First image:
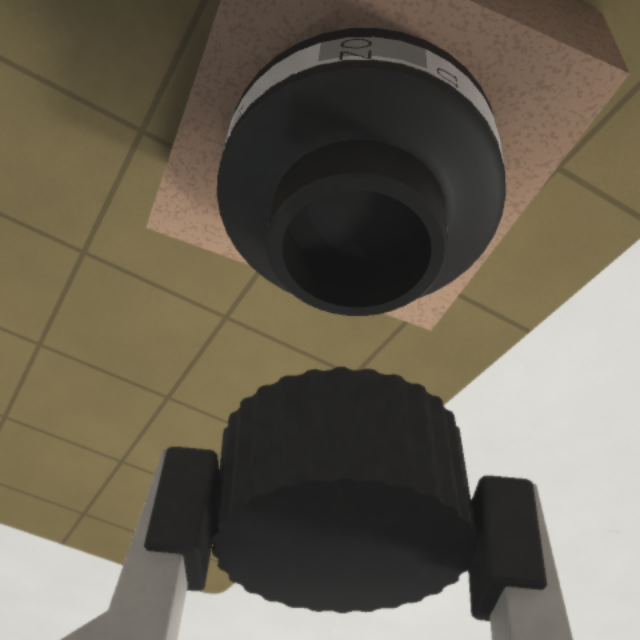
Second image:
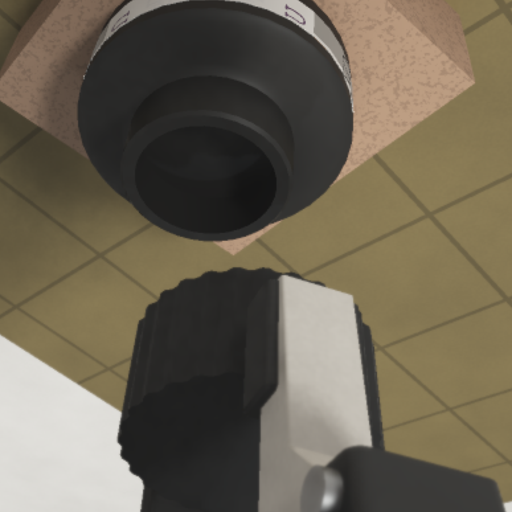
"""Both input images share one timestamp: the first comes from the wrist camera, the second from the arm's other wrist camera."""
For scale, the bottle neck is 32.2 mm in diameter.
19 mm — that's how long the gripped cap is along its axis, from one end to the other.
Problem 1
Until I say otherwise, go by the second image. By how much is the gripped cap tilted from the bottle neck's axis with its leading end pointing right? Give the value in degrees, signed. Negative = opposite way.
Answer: -1.2
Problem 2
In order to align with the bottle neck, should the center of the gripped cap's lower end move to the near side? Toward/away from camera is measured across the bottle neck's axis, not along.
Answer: Yes
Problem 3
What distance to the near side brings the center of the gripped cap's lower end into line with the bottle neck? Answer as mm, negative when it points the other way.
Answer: +3.8
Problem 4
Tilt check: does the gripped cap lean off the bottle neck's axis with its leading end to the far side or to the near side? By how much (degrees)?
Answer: Far side, 3.5°
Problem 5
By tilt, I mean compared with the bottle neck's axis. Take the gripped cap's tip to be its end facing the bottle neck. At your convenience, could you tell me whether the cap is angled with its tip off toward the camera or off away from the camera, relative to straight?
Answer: Away
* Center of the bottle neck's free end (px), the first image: (355, 252)
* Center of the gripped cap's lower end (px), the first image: (340, 446)
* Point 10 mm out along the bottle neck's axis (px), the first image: (354, 290)
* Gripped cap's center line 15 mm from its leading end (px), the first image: (342, 530)
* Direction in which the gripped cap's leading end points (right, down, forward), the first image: [0.03, -0.72, 0.69]
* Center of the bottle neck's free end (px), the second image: (205, 183)
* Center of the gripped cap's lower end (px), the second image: (252, 351)
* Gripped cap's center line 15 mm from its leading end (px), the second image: (249, 432)
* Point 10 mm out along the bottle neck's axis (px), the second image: (199, 220)
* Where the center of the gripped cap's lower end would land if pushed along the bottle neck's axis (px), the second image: (263, 204)
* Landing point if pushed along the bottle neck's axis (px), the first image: (348, 301)
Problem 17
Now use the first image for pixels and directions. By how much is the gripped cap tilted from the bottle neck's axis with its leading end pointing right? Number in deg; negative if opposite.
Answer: -3.7
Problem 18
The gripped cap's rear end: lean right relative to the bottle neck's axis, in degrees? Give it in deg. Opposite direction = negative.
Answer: +3.7
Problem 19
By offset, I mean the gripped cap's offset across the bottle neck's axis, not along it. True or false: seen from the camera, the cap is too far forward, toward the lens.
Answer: False
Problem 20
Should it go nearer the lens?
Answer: Yes
